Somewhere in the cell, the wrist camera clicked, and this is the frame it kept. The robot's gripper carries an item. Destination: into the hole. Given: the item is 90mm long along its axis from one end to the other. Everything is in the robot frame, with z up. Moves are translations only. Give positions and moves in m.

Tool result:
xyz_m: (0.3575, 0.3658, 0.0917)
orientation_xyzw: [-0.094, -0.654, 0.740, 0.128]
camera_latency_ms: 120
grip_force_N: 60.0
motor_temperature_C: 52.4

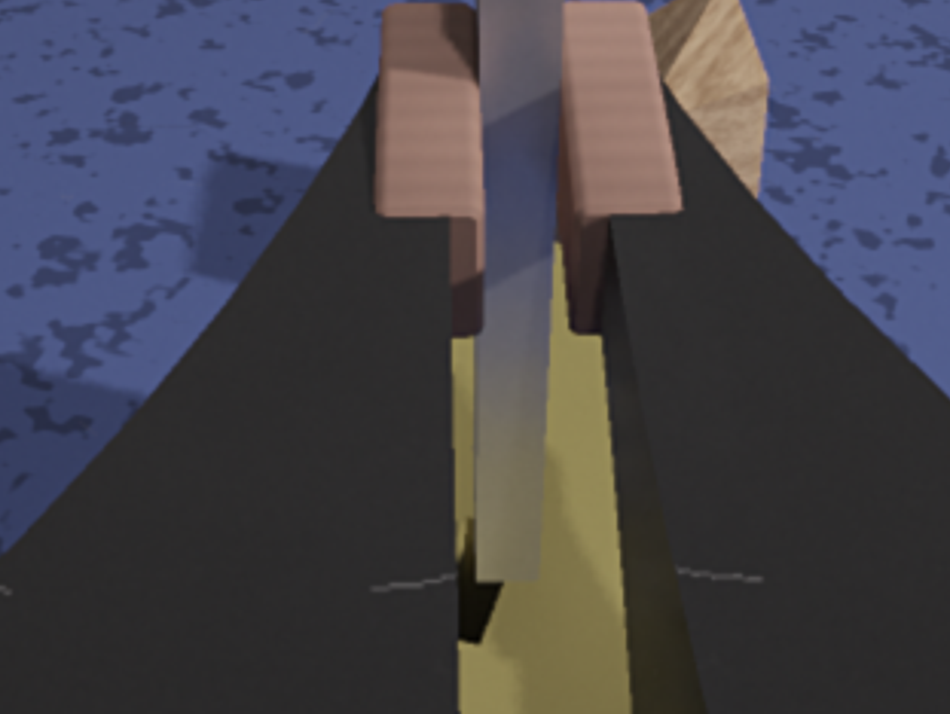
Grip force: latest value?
60.0 N

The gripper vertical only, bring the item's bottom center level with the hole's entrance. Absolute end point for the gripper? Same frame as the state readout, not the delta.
(0.3575, 0.3658, 0.0840)
